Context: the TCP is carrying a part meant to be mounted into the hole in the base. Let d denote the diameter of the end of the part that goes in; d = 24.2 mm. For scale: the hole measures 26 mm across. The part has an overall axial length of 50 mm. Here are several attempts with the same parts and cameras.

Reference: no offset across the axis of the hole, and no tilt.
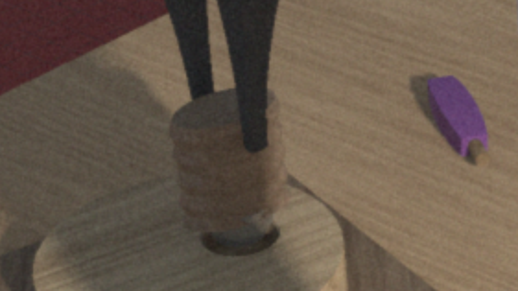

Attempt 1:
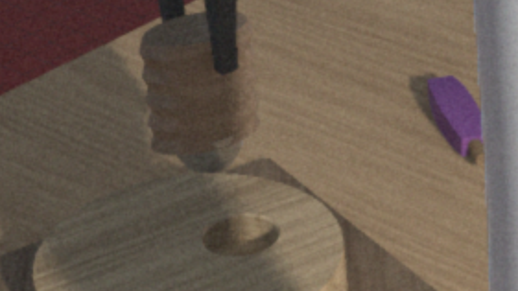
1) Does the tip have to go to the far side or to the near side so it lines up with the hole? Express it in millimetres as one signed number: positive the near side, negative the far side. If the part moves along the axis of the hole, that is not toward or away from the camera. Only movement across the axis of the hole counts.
13.8
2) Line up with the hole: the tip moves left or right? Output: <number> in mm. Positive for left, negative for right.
-7.2
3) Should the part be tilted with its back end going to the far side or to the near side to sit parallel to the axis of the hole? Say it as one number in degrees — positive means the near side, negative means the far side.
2

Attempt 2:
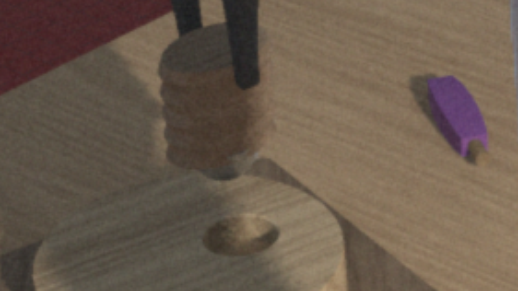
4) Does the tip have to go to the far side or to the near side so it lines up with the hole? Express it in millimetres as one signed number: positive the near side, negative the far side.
4.5
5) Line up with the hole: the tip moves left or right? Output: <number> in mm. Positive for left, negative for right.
-2.6
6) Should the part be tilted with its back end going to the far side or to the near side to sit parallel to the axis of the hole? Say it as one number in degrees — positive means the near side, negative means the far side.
-10

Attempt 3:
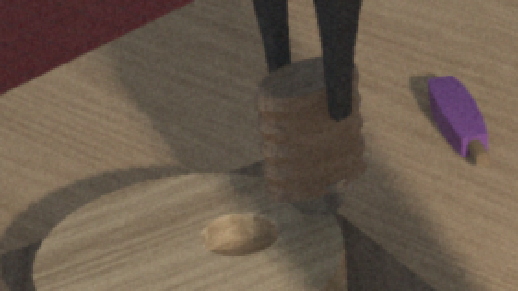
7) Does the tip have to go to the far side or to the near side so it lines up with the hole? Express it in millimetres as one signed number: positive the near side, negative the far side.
6.3
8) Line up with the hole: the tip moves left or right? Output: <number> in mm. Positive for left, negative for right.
28.1
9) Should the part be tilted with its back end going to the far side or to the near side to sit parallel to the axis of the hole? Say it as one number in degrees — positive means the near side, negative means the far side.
0

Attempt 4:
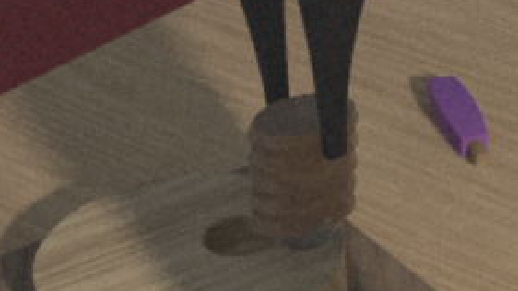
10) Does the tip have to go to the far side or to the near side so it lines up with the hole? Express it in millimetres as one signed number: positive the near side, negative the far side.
-7.2
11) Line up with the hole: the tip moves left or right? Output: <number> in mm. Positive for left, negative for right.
21.1
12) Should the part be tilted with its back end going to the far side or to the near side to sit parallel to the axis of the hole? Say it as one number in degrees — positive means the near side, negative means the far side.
-4

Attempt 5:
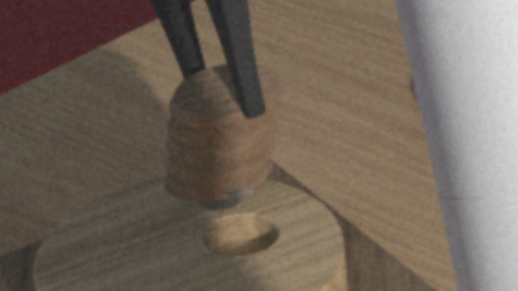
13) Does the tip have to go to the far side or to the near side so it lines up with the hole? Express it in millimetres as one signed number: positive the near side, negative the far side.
12.0
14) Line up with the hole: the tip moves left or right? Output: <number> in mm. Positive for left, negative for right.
-6.2
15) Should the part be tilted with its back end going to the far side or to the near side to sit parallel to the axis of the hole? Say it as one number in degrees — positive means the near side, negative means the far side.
-16

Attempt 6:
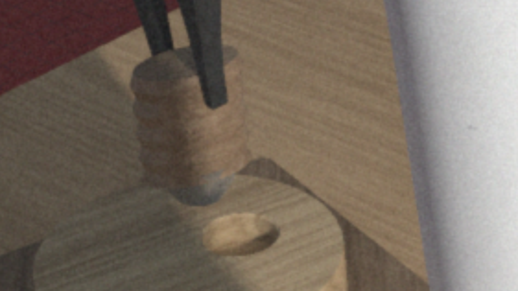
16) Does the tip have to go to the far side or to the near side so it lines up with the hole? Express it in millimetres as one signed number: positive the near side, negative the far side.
7.5
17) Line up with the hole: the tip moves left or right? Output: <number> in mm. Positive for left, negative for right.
-11.8
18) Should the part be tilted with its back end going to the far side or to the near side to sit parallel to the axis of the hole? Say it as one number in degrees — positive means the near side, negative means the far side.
2

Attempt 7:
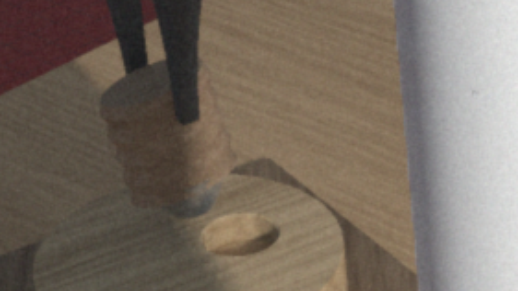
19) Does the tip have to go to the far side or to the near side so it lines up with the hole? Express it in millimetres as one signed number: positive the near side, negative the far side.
8.5
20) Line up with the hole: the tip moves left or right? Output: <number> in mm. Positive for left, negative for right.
-14.6
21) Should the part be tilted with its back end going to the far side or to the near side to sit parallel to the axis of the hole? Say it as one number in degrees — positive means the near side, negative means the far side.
-1
